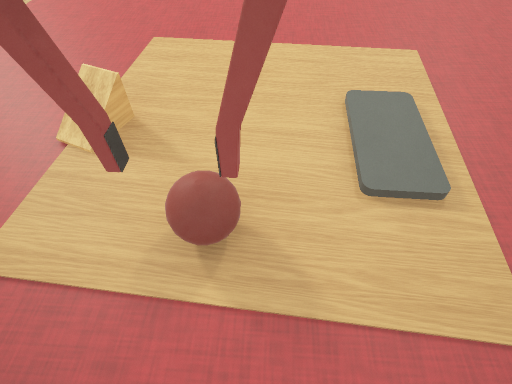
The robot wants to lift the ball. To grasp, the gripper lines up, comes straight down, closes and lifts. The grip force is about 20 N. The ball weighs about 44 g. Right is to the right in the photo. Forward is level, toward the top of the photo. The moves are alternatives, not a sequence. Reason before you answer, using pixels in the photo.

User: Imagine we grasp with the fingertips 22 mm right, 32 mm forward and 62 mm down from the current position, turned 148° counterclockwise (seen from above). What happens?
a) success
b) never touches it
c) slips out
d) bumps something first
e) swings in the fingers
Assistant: Open fingertips: [205, 183] and [257, 213]
Their height above the table: 27 mm
Way in: a finger hits the ball at [196, 171].
Answer: d

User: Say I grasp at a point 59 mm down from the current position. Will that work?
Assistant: Open fingertips: [156, 230] and [230, 235]
Their height above the table: 30 mm
Way in: clear.
The fingers overlap it by 13 mm from their tips.
They meet a corner or a slope.
That's too steep for friction to hold.
Answer: No.
